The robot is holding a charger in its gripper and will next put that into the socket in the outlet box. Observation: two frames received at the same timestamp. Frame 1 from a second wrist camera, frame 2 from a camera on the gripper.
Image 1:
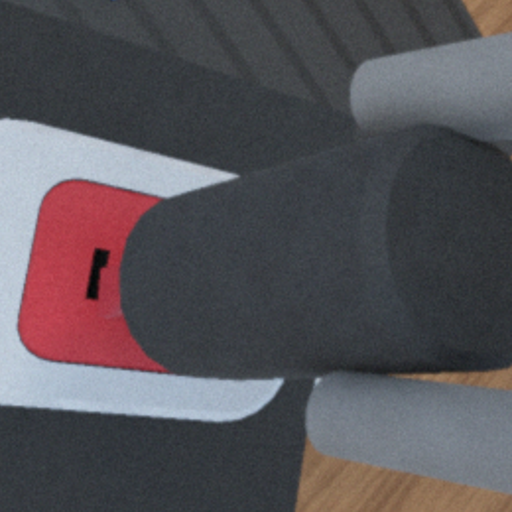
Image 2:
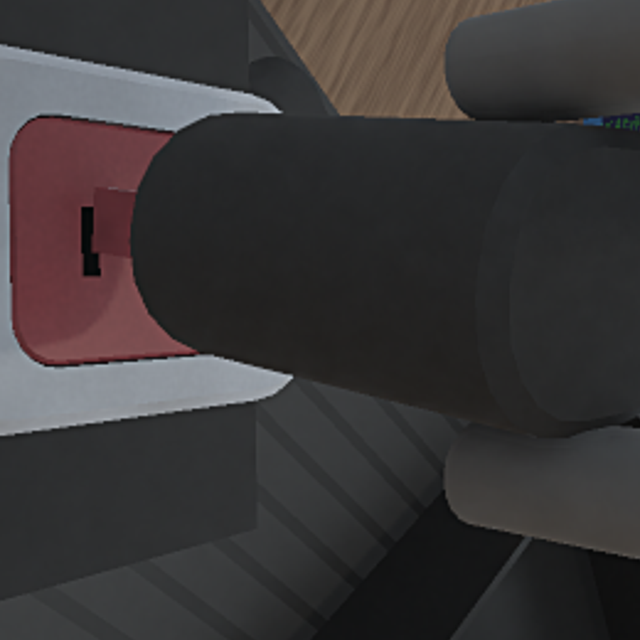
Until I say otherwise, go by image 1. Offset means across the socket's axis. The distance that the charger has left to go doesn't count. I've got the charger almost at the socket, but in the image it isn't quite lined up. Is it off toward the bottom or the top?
bottom
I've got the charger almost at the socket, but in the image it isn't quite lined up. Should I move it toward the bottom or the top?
top
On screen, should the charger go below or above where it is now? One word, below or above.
above
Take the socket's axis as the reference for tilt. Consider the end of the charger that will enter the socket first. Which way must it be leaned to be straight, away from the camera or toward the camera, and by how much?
Away from the camera, 10.3°
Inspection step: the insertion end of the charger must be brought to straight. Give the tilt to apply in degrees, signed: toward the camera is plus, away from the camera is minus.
-10.3°
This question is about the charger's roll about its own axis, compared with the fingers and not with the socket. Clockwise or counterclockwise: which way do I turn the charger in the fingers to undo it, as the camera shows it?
clockwise
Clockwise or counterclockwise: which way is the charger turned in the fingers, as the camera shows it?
counterclockwise
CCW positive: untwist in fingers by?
-1.7°
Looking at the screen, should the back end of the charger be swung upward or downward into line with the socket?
downward
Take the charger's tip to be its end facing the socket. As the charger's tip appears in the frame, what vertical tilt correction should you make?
Tip tilted up
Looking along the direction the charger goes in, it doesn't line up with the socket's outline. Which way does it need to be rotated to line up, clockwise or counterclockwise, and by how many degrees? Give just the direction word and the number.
clockwise 2.2
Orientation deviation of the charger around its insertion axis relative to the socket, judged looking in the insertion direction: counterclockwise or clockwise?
counterclockwise
